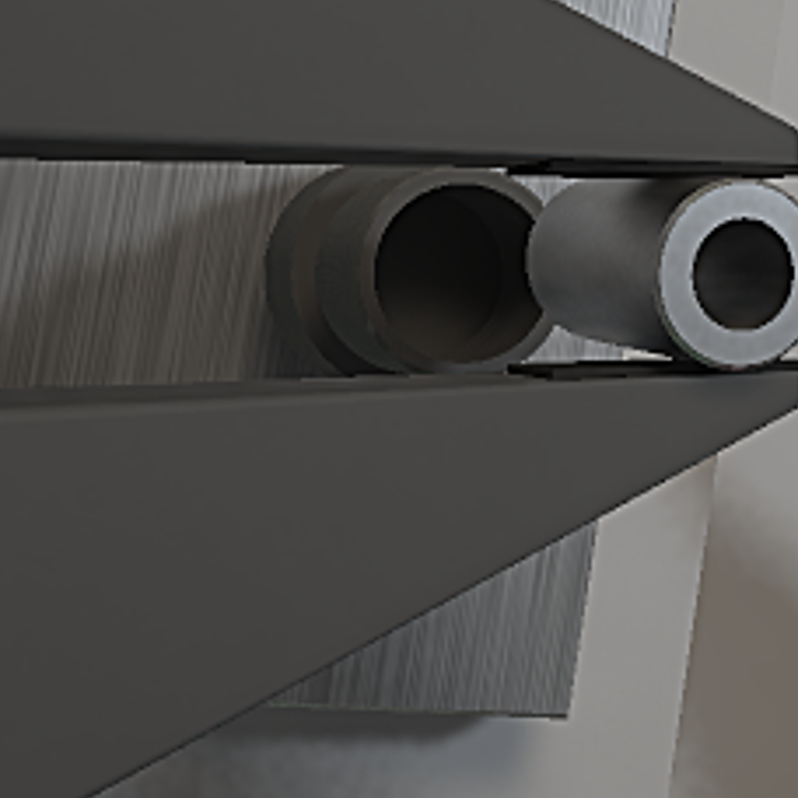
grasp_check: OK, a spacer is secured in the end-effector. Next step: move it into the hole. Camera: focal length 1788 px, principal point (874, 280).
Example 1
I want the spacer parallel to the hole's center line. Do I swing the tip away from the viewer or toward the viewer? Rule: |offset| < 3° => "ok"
ok
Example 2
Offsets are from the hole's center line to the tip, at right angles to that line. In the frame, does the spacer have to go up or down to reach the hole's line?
It has to go down in the frame.
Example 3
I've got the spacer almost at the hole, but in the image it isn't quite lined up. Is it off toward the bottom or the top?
top
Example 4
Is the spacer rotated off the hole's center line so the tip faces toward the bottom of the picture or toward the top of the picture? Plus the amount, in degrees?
3° up
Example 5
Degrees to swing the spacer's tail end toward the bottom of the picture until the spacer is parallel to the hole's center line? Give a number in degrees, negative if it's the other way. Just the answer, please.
-3
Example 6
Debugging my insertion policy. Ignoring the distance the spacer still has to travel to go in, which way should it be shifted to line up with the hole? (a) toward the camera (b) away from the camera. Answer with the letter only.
a
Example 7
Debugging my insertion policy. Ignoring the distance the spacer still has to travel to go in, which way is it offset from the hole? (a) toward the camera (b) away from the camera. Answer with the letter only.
b
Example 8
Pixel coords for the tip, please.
(605, 258)
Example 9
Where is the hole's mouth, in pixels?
(465, 273)
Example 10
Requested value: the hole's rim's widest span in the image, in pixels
180
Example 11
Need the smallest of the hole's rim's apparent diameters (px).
176
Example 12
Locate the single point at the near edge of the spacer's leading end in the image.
(526, 259)
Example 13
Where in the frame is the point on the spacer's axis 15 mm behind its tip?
(690, 268)
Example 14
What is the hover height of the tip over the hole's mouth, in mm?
14.8
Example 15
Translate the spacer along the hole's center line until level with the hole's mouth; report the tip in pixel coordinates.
(543, 260)
